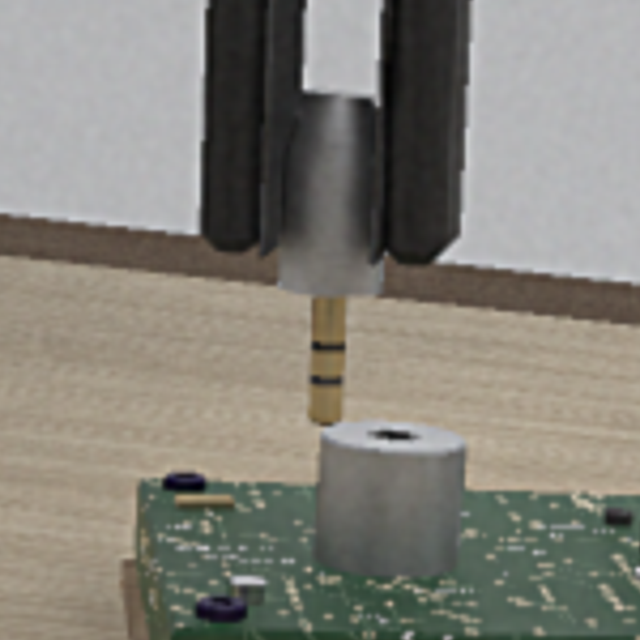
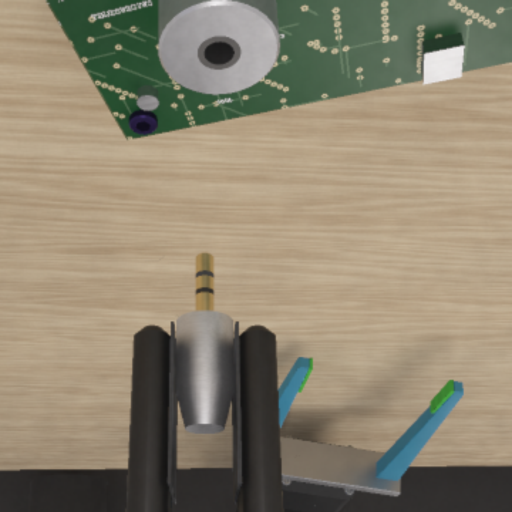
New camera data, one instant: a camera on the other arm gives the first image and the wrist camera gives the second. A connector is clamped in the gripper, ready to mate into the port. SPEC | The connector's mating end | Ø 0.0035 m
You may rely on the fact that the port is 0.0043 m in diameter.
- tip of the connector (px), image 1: (324, 423)
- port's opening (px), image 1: (394, 435)
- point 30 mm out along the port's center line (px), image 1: (412, 182)
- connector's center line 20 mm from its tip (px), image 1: (332, 230)
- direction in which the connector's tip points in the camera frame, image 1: [-0.08, 0.98, 0.19]
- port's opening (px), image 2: (219, 53)
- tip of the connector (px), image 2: (204, 255)
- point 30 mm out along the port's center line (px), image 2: (227, 237)
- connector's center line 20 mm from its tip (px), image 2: (204, 352)
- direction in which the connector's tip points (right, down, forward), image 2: [0.00, -0.92, 0.38]
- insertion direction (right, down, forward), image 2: [-0.03, -0.92, 0.38]
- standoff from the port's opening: 9.3 mm
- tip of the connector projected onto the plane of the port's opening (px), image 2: (203, 213)
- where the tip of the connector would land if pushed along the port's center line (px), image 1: (318, 511)
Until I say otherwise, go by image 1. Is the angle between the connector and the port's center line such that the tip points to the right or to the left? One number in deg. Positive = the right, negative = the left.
1
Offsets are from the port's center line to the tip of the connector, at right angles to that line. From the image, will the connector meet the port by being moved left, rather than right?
No
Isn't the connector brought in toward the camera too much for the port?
Yes
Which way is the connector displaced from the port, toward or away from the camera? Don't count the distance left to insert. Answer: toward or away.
toward
